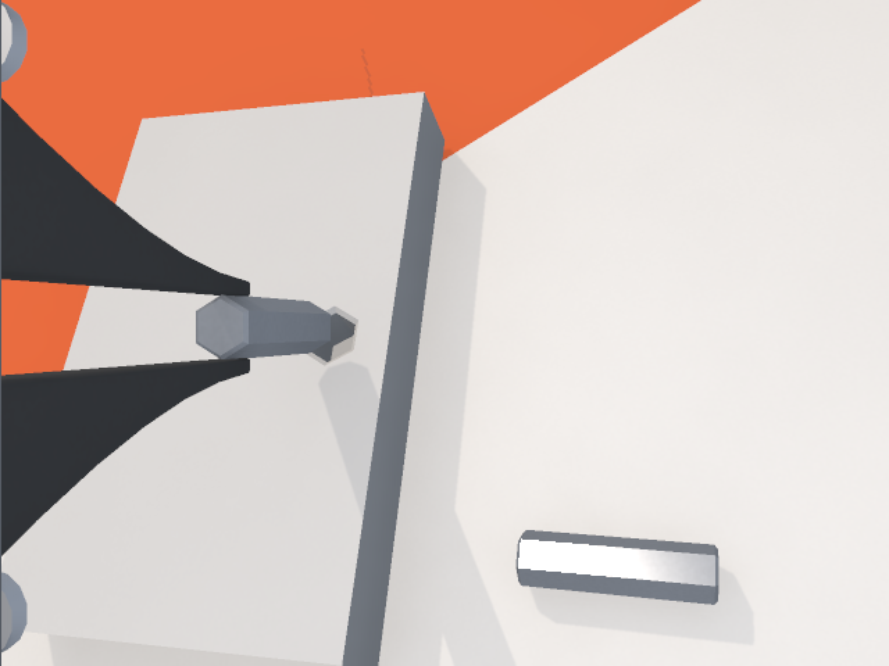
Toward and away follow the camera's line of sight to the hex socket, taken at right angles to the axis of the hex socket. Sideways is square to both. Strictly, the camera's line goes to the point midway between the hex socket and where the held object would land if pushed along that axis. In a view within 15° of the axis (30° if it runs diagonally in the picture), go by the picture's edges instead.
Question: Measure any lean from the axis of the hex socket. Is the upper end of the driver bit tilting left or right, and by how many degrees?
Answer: Left, 16 degrees
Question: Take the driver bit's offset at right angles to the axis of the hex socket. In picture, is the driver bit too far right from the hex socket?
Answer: No
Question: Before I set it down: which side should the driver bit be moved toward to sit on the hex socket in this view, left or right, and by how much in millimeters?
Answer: Right, 1.4 millimeters
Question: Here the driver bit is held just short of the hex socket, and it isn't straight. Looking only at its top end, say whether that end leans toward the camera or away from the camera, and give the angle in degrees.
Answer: Toward the camera, 19°
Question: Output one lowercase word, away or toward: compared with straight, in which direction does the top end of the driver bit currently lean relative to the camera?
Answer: toward
